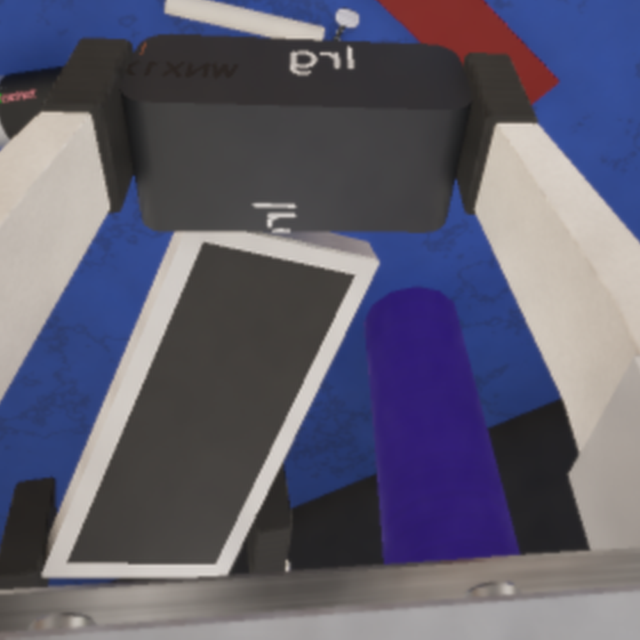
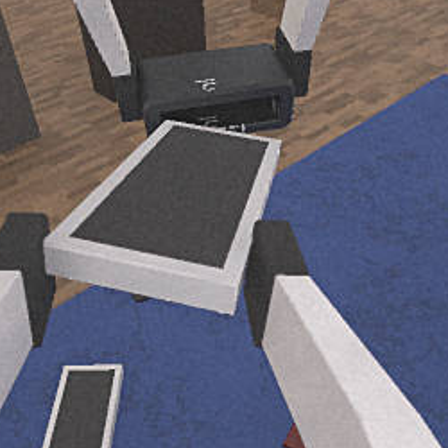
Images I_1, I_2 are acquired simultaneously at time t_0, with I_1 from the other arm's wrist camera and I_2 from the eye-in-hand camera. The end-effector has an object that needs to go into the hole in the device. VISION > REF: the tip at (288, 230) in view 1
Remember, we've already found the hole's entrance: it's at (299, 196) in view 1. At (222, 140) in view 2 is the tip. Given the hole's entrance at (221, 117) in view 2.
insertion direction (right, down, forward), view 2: [-0.18, -0.74, 0.65]
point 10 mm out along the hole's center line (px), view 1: (298, 227)
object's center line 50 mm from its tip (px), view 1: (211, 400)
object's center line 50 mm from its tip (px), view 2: (192, 189)
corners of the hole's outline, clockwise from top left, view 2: (160, 113), (280, 96), (278, 120), (164, 137)
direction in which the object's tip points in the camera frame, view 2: [0.20, -0.50, 0.84]
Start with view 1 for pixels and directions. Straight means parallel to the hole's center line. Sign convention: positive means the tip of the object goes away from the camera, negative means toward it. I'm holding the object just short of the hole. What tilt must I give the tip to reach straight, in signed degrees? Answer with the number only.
-20
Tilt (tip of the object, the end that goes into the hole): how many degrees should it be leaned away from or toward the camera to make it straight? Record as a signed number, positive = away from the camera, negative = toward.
-20°
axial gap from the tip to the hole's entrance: 13.0 mm
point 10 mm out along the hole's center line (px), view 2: (226, 130)
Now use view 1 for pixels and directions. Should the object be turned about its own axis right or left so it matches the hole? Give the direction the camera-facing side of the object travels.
left
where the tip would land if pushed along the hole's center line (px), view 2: (216, 122)
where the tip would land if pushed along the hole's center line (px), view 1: (289, 189)
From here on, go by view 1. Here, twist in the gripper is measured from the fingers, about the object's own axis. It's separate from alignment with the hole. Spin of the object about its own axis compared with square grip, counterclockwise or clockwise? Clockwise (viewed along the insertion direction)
clockwise
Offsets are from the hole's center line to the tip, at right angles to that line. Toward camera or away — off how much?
2.1 mm away from the camera.
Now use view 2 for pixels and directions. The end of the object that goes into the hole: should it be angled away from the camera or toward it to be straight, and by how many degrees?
Toward the camera, 24°
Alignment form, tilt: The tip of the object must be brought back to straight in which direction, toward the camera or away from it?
The tip must be brought back 24° toward the camera.
